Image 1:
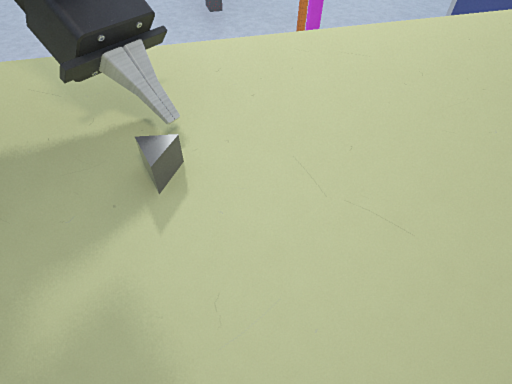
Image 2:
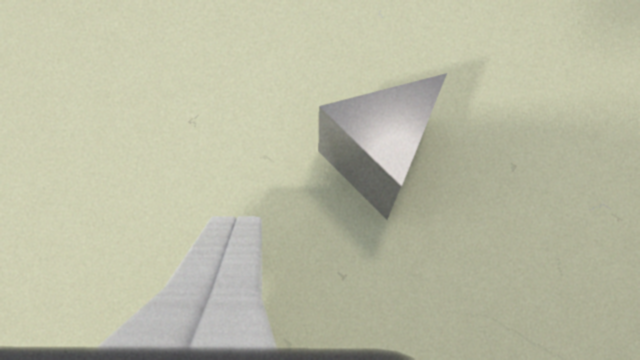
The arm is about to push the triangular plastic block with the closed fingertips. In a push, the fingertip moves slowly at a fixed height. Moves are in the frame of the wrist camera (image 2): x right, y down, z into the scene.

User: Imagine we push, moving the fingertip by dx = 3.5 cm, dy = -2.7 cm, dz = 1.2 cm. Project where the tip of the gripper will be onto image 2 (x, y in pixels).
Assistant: (362, 128)

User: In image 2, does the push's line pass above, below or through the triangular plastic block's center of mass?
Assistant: Above it

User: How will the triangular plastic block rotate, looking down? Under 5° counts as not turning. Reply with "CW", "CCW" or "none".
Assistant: CW

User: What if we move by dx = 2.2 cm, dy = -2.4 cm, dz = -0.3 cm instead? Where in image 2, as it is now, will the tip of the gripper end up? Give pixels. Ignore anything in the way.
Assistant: (319, 132)

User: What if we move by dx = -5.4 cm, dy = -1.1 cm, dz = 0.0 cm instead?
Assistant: (37, 182)
